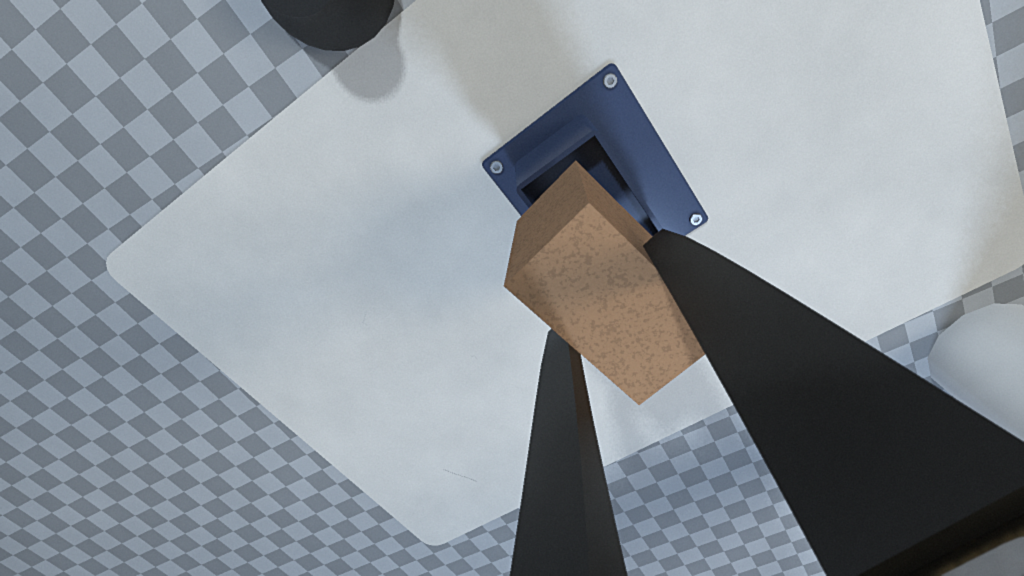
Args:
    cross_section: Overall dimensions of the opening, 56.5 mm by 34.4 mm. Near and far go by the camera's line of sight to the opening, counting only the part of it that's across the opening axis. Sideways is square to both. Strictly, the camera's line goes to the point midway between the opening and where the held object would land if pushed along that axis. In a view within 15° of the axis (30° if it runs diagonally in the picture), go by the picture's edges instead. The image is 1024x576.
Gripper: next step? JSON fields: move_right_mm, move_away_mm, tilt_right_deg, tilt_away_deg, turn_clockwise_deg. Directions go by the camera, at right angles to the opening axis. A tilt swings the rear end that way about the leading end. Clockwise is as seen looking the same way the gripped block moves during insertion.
{"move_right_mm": 3.7, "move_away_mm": -2.1, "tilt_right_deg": 2, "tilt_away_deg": 6, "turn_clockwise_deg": 10}

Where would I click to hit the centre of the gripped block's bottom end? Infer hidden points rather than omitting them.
(595, 239)

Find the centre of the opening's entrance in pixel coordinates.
(596, 218)

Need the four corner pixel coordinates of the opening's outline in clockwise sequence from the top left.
(520, 189), (594, 135), (668, 246), (598, 290)

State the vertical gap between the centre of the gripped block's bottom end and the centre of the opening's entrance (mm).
13.1

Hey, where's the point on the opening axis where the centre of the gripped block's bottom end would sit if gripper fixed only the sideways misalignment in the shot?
(602, 230)

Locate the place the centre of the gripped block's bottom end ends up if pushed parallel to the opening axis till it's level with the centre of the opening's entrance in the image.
(590, 226)

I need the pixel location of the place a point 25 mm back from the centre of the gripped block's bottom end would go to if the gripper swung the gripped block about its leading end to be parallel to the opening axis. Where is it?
(606, 267)

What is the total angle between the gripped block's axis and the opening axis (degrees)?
6
